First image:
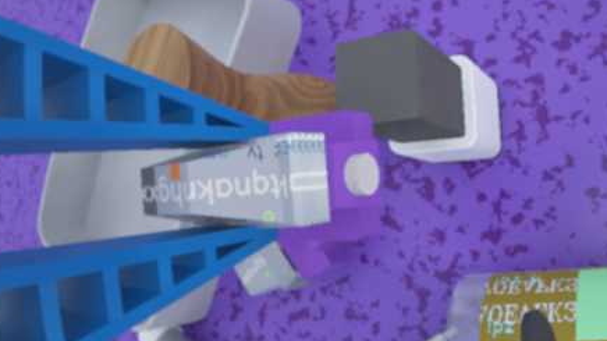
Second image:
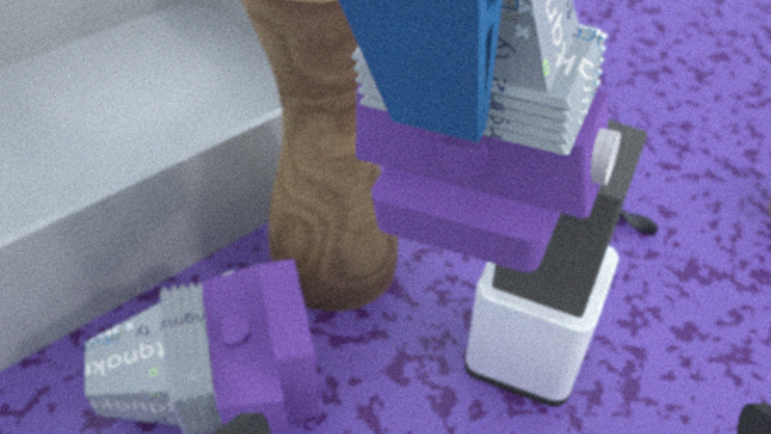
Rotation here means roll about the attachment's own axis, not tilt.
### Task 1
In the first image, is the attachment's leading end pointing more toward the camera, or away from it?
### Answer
Away

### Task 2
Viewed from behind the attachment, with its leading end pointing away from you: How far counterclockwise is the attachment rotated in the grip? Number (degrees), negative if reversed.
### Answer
0
